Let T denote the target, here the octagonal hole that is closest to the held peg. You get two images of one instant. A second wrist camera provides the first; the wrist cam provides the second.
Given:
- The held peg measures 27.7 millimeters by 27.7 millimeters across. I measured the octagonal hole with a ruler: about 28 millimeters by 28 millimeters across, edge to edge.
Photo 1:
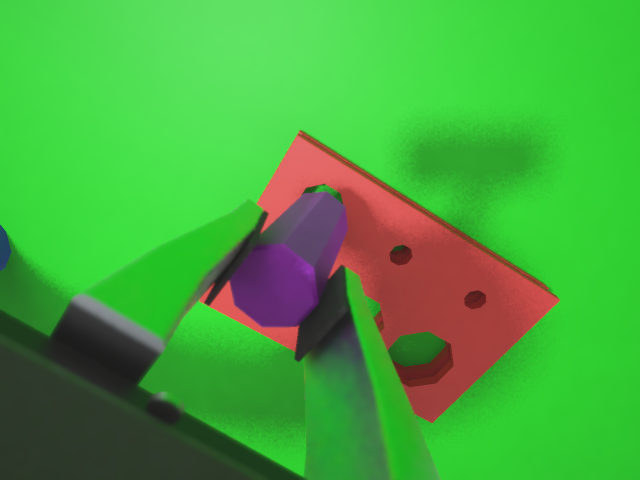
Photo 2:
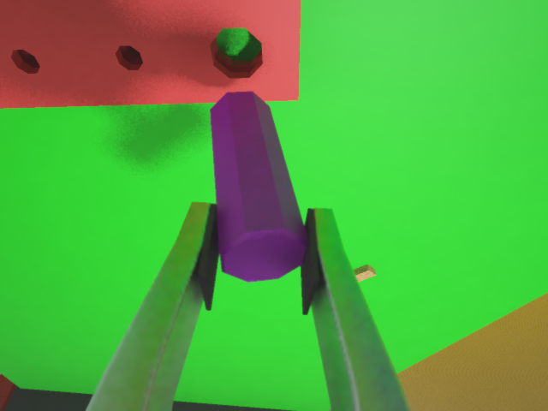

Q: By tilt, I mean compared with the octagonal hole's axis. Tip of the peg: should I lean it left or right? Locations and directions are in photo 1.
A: Left.
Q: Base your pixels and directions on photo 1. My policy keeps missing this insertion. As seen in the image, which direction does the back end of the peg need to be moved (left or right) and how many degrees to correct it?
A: Right, 9 degrees
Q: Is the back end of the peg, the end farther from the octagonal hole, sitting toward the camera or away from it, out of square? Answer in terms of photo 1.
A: Toward the camera
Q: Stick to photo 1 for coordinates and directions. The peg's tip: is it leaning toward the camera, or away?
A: away
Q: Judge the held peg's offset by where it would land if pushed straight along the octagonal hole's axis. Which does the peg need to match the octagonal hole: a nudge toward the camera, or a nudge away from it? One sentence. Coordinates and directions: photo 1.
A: It needs a nudge away from the camera.
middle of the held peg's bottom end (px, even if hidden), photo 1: [319, 219]
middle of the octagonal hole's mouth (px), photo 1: [320, 207]
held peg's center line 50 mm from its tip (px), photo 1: [295, 254]
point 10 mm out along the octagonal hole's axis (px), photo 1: [320, 212]
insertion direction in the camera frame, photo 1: [0.05, -0.38, 0.92]
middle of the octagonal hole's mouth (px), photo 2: [236, 54]
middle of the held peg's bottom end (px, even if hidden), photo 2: [240, 116]
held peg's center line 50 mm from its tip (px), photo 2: [252, 191]
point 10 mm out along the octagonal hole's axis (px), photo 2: [235, 63]
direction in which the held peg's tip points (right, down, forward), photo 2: [-0.15, -0.72, 0.67]
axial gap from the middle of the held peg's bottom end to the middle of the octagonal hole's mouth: 47.0 mm
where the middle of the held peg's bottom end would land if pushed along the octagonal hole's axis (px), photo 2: [246, 69]
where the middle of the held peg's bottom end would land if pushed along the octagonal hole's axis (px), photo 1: [321, 191]
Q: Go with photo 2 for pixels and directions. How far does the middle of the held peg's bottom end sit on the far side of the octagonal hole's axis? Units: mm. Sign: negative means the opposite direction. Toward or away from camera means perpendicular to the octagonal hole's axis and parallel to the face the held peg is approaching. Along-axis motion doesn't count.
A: +7.2
